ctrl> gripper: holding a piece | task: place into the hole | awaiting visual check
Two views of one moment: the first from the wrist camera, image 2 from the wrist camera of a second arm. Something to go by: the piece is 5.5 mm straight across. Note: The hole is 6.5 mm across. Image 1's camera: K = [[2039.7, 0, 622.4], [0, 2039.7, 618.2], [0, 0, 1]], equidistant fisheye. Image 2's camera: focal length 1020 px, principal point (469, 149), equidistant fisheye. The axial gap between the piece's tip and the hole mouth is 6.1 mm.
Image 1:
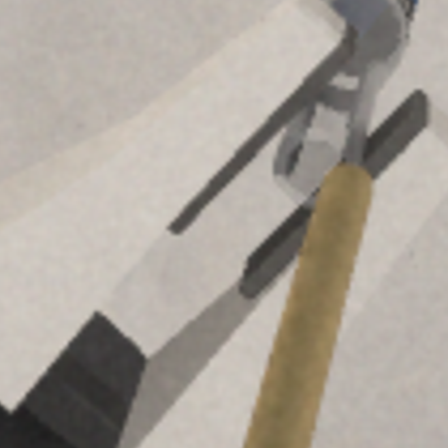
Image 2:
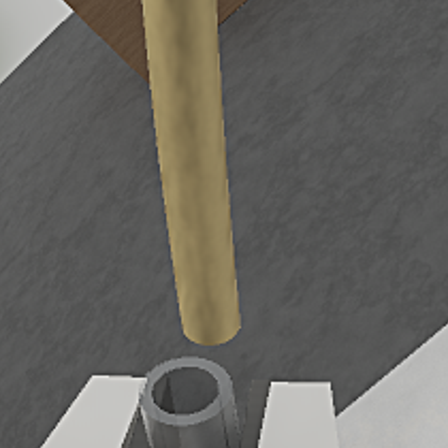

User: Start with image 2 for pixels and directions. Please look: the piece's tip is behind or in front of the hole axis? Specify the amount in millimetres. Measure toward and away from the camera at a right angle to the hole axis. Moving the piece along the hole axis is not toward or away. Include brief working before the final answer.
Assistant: Image 2: tip at (211, 323), hole at (185, 390)
Image 1: tip at (348, 187), hole at (315, 168)
Let g be the gap along the axis, d the offset away from image 2's camera, and s the offset to the right in image 2
s ≈ 3.5 mm
In image 2 it looks 5.7 mm out along the axis: 0.71 g + 0.7 d - 0.02 s = 5.7
In image 1 it looks 0.9 mm out along the axis: 0.35 g - 0.92 d + 0.18 s = 0.9
Solving: g = 6.1 mm, d = 2.0 mm
Final answer: 2.0 mm behind
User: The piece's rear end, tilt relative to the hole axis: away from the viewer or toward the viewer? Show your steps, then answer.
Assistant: Tip at (211, 323)
30 mm back along its center line: (182, 44)
If it were straight, that would be at (175, 29)
The difference has a component of 14.2 px toward the viewer
At about 5.58 px/mm, that's 14.2 / 5.58 = 2.5 mm
Its rear end leans asin(2.5 / 30) = 5° that way, so its tip points away from the viewer
Final answer: Toward
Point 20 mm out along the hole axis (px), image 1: (294, 236)
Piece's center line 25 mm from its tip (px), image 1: (316, 298)
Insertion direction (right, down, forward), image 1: [-0.03, -0.53, 0.85]
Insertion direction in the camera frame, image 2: [-0.05, 0.85, 0.53]
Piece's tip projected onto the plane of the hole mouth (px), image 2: (218, 370)
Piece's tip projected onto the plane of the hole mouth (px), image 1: (353, 168)
